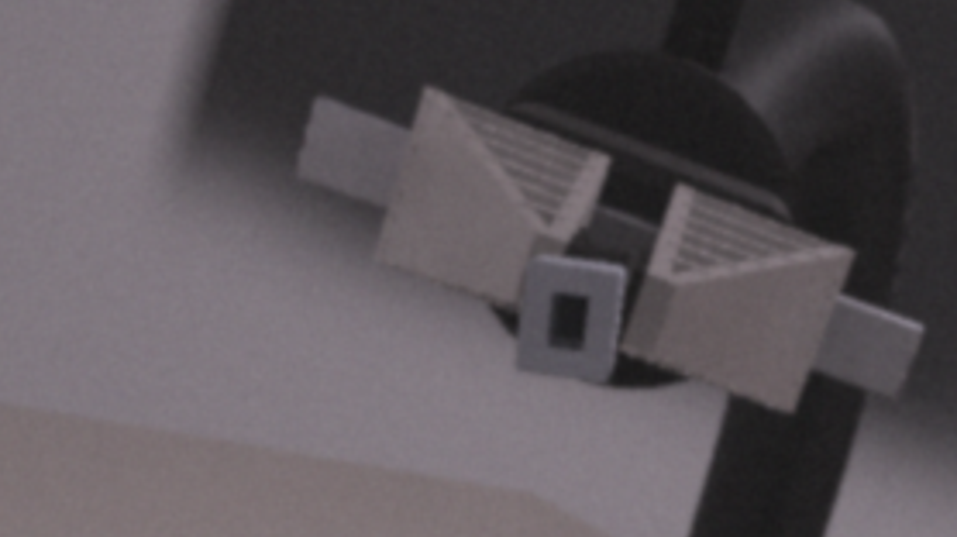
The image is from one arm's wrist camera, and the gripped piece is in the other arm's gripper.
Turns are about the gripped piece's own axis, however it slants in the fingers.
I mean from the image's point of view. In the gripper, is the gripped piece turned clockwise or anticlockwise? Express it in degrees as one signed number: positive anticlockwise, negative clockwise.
+12

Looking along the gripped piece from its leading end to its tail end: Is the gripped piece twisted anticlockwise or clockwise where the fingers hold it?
Anticlockwise

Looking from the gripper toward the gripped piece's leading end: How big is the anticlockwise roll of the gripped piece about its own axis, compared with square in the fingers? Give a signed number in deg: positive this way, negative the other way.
-12

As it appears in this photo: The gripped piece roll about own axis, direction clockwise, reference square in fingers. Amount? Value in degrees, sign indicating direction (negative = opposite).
-12
